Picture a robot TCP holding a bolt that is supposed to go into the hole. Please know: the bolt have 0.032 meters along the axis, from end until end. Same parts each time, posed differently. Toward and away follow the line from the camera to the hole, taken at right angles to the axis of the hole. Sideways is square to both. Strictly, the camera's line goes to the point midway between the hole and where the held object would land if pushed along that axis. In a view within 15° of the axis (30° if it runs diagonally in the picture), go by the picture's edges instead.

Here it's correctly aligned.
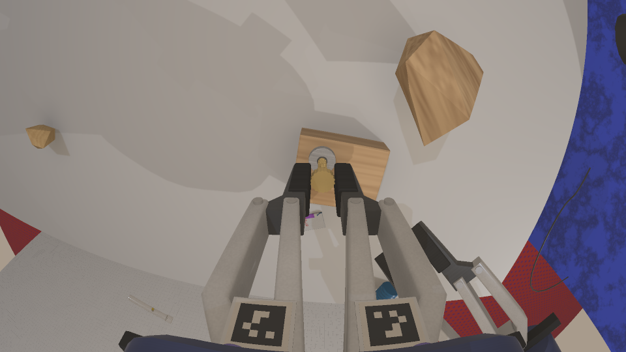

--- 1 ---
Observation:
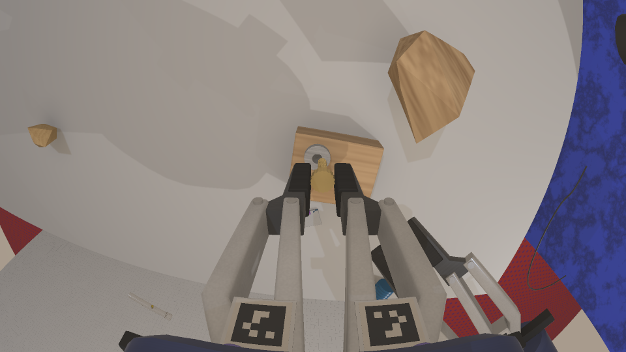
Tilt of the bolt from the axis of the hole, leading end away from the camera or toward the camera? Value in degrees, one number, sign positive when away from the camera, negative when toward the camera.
0
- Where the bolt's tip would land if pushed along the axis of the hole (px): [322, 158]

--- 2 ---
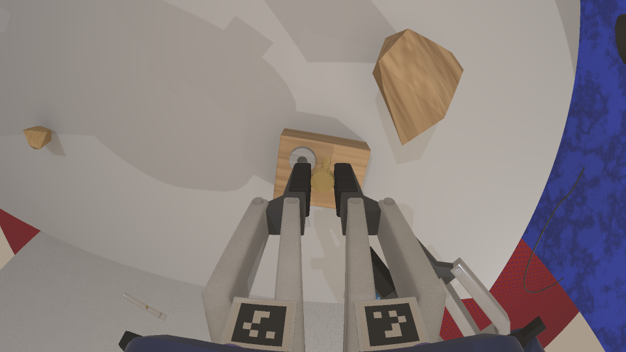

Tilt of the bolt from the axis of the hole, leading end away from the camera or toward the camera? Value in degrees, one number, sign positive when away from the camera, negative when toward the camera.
-3
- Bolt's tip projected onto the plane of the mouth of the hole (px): [326, 158]

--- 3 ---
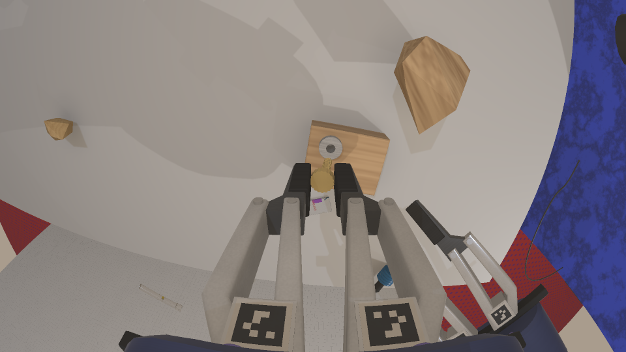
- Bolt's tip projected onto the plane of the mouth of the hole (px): [327, 148]

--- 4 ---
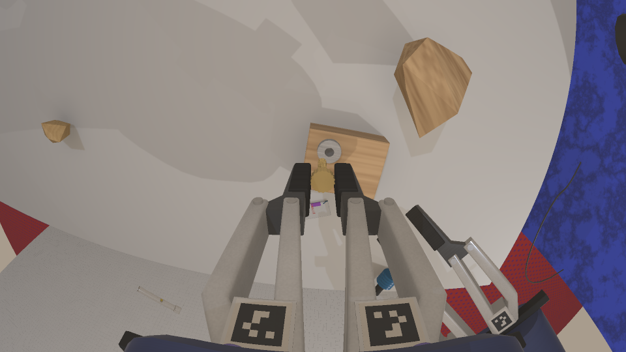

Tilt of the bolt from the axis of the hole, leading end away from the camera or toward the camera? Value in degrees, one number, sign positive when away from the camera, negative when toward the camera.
0
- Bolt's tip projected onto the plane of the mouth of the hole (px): [321, 150]

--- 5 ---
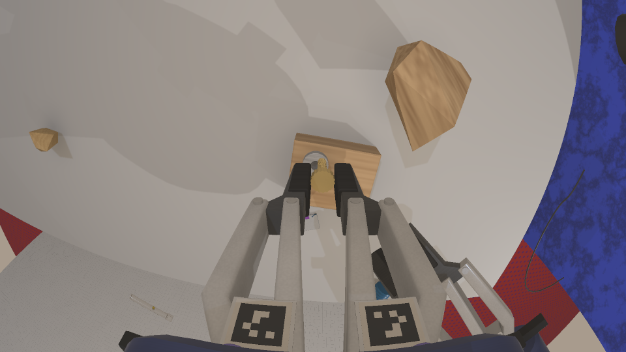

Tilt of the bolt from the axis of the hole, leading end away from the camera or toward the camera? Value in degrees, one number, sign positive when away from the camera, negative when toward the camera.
0
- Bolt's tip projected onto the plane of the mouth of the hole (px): [321, 158]

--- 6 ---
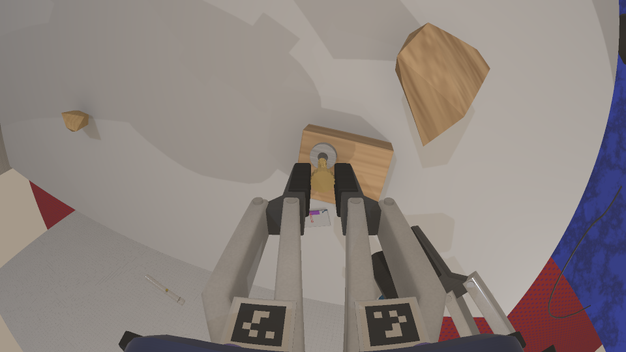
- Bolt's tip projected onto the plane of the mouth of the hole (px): [322, 160]

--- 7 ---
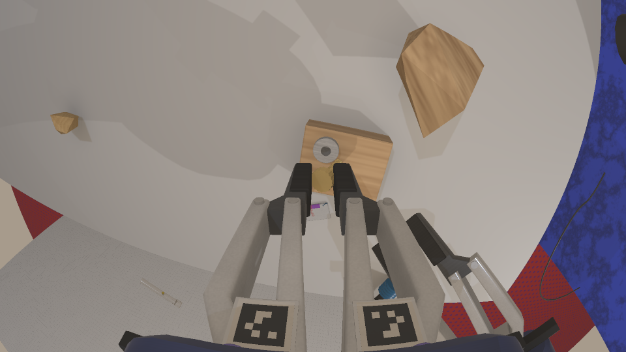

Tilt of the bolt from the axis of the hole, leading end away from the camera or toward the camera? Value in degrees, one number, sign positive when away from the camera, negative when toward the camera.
-2
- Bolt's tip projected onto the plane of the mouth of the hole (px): [339, 157]
